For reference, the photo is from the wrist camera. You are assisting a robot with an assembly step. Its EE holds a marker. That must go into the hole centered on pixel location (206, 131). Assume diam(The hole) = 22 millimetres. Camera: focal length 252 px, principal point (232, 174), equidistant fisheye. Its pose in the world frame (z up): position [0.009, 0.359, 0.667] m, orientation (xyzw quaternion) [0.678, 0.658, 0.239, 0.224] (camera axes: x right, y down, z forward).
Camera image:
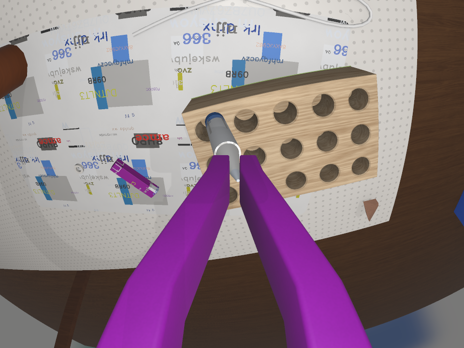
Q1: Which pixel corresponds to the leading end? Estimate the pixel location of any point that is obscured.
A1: (214, 121)
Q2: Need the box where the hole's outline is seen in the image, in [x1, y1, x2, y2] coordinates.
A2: [195, 120, 218, 142]
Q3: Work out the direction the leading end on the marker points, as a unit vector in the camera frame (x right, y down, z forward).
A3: [-0.18, -0.48, 0.86]
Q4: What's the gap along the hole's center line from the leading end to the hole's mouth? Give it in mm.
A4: Can't tell exactly from this far: roughly 1 to 25 mm. A closer look would settle it.
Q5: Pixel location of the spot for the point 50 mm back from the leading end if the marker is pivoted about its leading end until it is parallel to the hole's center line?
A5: (209, 142)
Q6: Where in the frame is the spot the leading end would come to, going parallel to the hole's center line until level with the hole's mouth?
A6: (215, 118)
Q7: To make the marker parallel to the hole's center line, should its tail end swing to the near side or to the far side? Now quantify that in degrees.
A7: far side, 3°
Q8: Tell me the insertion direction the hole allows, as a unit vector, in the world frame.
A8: [0.15, 0.03, -0.99]
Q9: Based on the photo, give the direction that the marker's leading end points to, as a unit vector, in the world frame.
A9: [0.15, -0.15, -0.98]
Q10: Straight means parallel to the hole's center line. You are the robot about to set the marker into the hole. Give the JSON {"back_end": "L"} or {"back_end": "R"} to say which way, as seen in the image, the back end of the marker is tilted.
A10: {"back_end": "R"}
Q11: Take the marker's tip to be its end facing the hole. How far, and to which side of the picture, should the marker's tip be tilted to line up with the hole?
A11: 10° to the right
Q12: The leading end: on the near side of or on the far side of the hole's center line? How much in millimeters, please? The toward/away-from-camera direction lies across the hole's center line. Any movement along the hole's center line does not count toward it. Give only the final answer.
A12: near side, 14.0 mm
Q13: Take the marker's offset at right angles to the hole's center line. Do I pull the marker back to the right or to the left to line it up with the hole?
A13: left
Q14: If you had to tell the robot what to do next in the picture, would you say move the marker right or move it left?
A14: I'd say move it left.
